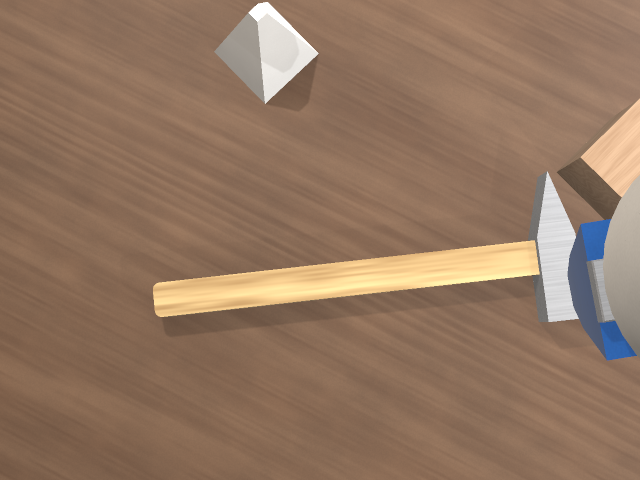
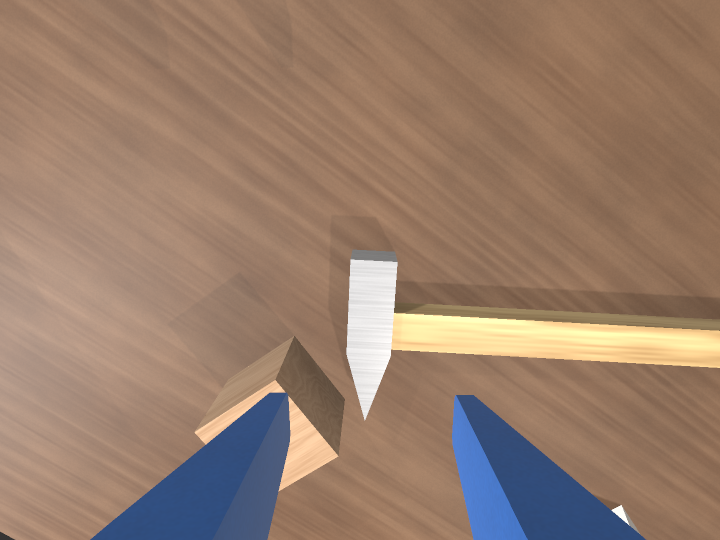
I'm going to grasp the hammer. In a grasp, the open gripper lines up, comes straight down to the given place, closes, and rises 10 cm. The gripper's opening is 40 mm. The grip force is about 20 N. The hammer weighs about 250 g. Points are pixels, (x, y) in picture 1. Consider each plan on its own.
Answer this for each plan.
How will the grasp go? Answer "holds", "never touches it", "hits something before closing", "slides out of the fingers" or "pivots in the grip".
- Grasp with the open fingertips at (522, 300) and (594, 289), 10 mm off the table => holds
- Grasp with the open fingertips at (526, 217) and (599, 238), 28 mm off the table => never touches it
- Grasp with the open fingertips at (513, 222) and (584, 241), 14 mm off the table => holds
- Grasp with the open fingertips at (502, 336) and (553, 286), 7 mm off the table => hits something before closing
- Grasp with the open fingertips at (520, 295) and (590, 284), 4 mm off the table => holds
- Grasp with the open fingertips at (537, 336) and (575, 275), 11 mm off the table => hits something before closing
